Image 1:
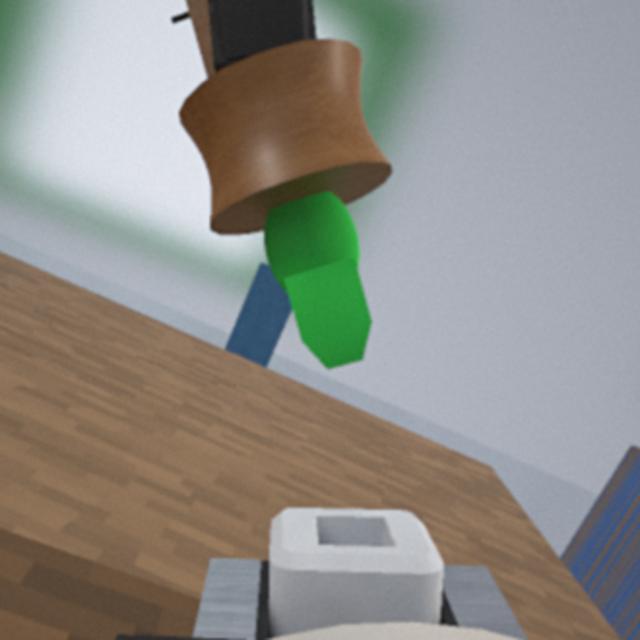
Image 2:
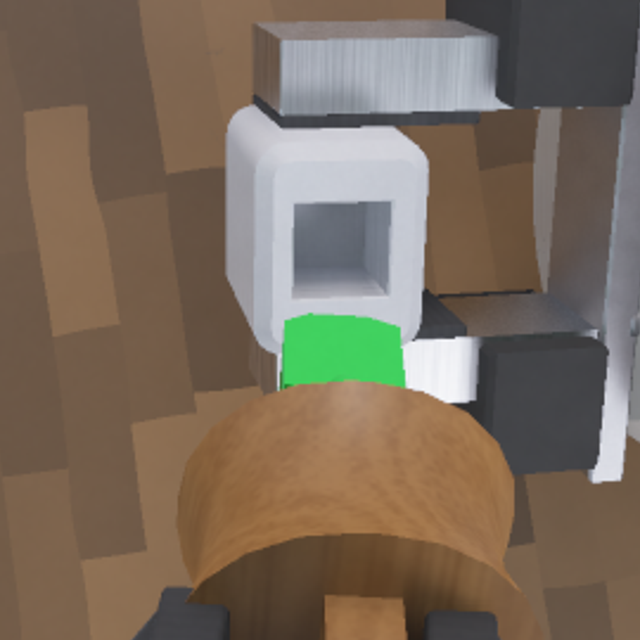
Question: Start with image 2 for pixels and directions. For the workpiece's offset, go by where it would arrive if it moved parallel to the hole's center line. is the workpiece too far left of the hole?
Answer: yes
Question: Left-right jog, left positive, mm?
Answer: -7.4 mm
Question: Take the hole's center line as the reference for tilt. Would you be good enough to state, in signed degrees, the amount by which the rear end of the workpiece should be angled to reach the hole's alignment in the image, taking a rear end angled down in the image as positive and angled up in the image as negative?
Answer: -16°
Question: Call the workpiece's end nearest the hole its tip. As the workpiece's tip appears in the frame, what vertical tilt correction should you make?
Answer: Tip tilted down
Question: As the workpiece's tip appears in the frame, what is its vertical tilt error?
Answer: Tip tilted up
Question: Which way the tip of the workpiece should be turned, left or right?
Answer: It should be turned to the left.
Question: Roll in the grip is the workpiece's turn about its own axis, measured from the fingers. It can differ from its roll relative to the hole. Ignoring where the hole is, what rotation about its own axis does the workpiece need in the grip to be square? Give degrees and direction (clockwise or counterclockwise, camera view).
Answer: 3° counterclockwise
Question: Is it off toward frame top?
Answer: No
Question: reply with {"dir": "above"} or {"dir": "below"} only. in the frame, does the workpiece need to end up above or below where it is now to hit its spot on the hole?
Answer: {"dir": "above"}
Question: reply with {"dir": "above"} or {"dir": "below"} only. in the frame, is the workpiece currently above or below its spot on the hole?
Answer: {"dir": "below"}
